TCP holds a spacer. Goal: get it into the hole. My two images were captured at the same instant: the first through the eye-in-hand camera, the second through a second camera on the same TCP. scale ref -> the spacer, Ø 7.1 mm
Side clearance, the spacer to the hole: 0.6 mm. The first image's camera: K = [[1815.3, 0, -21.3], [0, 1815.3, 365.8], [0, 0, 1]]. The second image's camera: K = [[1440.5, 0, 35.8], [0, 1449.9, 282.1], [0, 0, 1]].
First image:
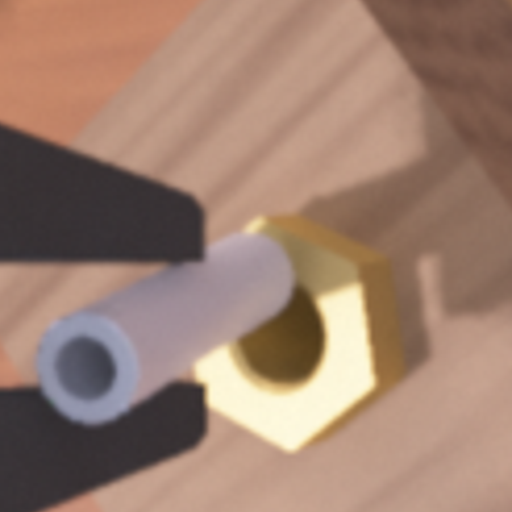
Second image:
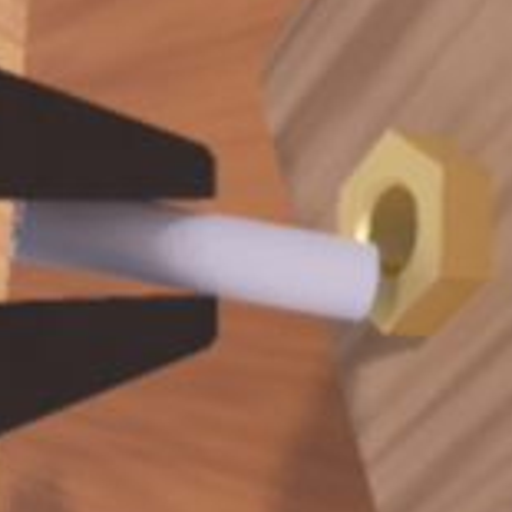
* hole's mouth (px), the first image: [275, 334]
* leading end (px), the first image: [249, 277]
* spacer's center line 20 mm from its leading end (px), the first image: [154, 330]
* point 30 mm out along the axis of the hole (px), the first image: [27, 386]
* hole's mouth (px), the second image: [386, 230]
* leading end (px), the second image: [364, 281]
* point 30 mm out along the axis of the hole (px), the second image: [79, 199]
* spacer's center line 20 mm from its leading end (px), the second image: [146, 241]
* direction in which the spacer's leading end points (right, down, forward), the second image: [0.98, 0.17, 0.10]
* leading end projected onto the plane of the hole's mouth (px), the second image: [386, 283]
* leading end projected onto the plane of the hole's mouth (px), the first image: [265, 274]

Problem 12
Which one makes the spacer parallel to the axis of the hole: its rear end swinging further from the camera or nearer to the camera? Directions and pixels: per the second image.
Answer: nearer

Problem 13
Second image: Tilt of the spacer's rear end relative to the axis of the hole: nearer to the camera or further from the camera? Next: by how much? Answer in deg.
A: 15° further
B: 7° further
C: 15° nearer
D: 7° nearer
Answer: A

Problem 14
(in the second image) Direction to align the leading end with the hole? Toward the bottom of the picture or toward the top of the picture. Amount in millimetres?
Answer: 5 mm up

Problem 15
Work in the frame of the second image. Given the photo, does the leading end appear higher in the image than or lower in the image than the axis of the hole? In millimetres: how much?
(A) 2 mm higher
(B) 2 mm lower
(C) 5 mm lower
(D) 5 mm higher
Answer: C

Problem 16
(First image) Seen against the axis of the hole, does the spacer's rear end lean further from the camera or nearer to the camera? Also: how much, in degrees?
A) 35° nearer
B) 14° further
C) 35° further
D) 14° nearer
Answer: D

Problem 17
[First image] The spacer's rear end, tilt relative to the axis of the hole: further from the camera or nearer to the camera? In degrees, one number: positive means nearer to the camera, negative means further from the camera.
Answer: 14
